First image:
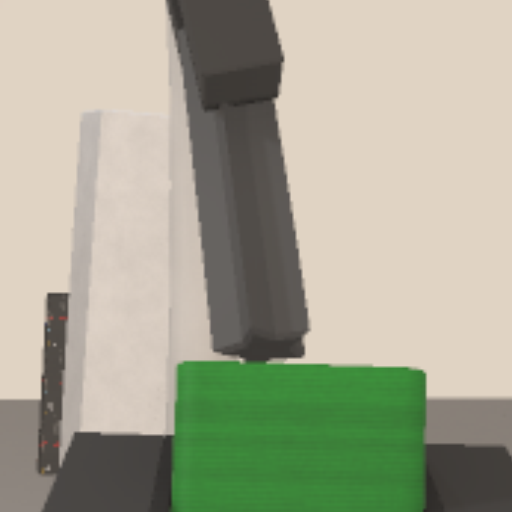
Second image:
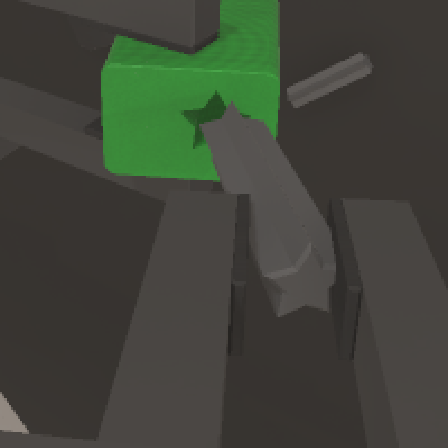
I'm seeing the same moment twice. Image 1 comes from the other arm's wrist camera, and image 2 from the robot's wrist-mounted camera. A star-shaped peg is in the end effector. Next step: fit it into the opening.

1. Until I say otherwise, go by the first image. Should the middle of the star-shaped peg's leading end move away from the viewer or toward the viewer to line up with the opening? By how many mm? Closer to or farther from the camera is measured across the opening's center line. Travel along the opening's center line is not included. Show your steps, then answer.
The first image: tip at (265, 351), opening at (282, 395)
The second image: tip at (230, 131), opening at (215, 123)
Let g be the gap along the axis, d the offset away from the first image's camera, and s the offset to the right in the first image
s ≈ -2.4 mm
In the first image it looks 6.0 mm out along the axis: 0.99 g - 0.14 d = 6.0
In the second image it looks 3.4 mm across the axis (right is positive): 1.0 d + 0.03 s = 3.4
Solving: g = 6.6 mm, d = 3.5 mm
Answer: 3.5 mm toward

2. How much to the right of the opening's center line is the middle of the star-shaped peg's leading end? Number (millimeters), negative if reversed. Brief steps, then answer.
Tip at (265, 351), opening at (282, 395)
Gap along the axis ≈ 6.6 mm
Pushed straight in, it lands at (264, 398)
Its miss has a component of 17.9 px to the left
Scale that way ≈ 7.5 px/mm
Offset = 17.9 / 7.5 = 2.4 mm
Answer: -2.4

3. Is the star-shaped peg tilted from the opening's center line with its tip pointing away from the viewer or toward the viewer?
Toward

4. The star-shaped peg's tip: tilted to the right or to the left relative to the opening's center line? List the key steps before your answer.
Tip at (265, 351)
30 mm back along its center line: (241, 167)
If it were straight, that would be at (269, 144)
The difference has a component of 28.6 px to the left
At about 6.88 px/mm, that's 28.6 / 6.88 = 4.2 mm
Its back end leans asin(4.2 / 30) = 8° that way, so its tip points to the right
Answer: Right
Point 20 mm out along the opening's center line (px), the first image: (285, 249)
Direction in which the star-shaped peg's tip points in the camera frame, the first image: [0.07, 0.92, -0.38]
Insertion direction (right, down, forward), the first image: [-0.04, 0.99, -0.15]
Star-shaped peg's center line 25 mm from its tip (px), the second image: (257, 184)
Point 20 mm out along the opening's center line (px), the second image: (208, 174)
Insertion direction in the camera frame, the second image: [0.08, -0.52, 0.85]
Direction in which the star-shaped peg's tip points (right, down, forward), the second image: [-0.16, -0.40, 0.90]
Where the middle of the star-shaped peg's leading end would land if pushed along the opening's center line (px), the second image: (232, 115)
